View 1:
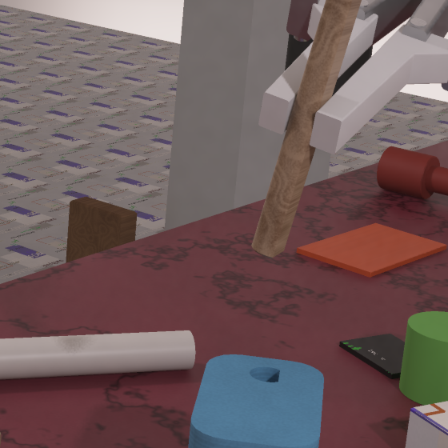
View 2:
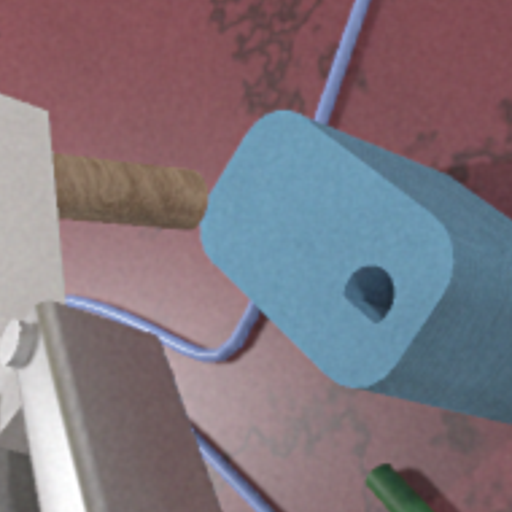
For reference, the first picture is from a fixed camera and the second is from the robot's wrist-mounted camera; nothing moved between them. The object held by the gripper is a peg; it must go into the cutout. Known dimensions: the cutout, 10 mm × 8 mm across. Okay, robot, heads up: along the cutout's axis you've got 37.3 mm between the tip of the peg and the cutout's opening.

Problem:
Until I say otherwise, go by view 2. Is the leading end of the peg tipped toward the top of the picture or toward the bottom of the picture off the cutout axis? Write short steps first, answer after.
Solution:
Leading end at (190, 200)
20 mm back along its center line: (82, 189)
If it were straight, that would be at (94, 168)
The difference has a component of 22.7 px toward the bottom of the picture
At about 6.92 px/mm, that's 22.7 / 6.92 = 3.3 mm
Its rear end leans asin(3.3 / 20) = 9° that way, so its leading end points toward the top of the picture
Answer: Up
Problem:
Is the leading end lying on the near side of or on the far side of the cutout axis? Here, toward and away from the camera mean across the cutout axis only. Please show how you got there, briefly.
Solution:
View 2: leading end at (190, 200), cutout at (368, 295)
View 1: leading end at (268, 252), cutout at (268, 374)
Let g be the gap along the axis, d the offset away from view 2's camera, and s the offset downward in view 2
s ≈ -5.8 mm
In view 2 it looks 28.6 mm out along the axis: 0.61 g + 0.79 d + 0.02 s = 28.6
In view 1 it looks 30.8 mm out along the axis: 0.92 g - 0.37 d + 0.12 s = 30.8
Solving: g = 37.3 mm, d = 7.6 mm
Answer: Far side
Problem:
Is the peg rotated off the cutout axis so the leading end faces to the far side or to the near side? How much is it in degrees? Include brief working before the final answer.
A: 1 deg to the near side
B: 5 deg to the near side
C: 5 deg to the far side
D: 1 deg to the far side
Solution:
Leading end at (190, 200)
20 mm back along its center line: (82, 189)
If it were straight, that would be at (94, 168)
The difference has a component of 7.1 px to the far side
At about 4.43 px/mm, that's 7.1 / 4.43 = 1.6 mm
Its rear end leans asin(1.6 / 20) = 5° that way, so its leading end points to the near side
Answer: B
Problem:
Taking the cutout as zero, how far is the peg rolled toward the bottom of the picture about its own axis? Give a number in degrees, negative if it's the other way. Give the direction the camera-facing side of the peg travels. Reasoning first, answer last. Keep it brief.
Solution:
Across its leading end, its midline runs from (180, 214) to (201, 186)
Matched to the cutout, that would run from (183, 218) to (198, 182)
So it's rolled about 18° toward the bottom of the picture
Answer: 18
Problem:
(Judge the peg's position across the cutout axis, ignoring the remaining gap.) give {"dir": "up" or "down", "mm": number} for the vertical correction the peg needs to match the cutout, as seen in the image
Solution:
{"dir": "down", "mm": 5.8}
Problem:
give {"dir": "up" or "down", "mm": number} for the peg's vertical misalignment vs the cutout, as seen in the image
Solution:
{"dir": "up", "mm": 5.8}
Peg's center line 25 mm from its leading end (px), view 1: (296, 162)
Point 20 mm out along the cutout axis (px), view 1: (275, 304)
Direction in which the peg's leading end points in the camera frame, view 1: [-0.27, 0.92, 0.29]
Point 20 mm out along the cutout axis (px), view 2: (289, 271)
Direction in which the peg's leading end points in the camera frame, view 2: [0.86, 0.12, 0.49]
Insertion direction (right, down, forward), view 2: [0.78, 0.27, 0.56]
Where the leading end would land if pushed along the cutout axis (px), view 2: (344, 250)
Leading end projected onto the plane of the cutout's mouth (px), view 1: (254, 386)
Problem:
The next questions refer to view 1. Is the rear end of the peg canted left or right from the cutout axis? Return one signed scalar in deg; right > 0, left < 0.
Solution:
10
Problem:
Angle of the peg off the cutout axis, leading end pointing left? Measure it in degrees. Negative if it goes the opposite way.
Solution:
10
